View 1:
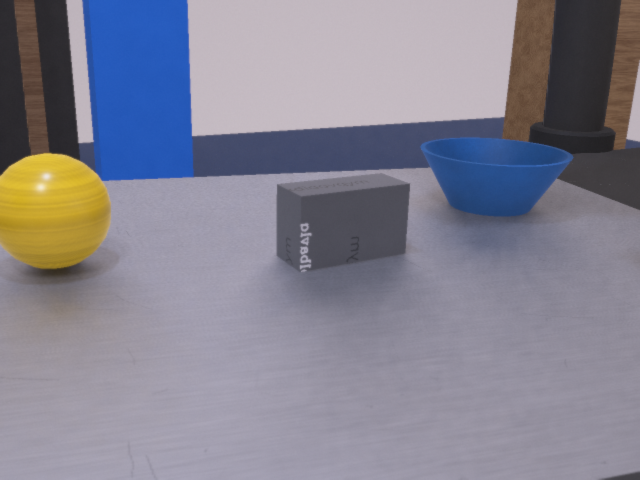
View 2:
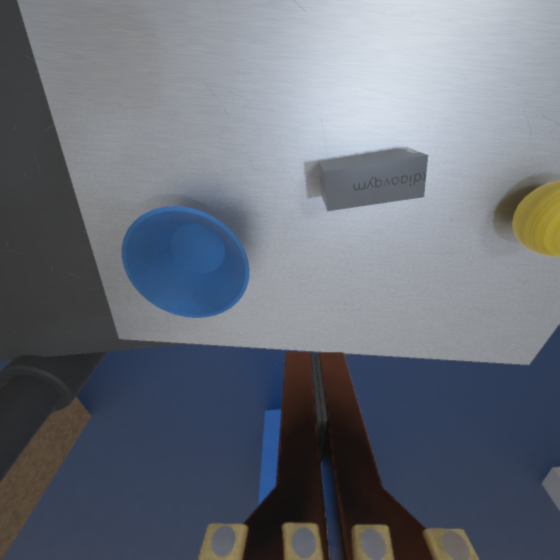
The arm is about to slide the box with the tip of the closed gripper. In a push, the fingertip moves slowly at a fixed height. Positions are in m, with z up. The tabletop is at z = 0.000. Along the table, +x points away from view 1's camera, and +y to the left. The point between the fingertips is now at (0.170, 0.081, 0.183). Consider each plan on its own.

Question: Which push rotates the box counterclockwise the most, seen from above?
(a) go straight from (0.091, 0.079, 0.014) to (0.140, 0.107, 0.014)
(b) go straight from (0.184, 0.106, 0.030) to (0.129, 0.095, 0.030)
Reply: (a)

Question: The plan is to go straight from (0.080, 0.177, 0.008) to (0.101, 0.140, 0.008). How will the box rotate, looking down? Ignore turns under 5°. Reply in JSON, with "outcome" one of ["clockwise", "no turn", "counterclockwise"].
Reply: {"outcome": "no turn"}

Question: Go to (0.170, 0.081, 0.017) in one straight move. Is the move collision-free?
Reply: Yes
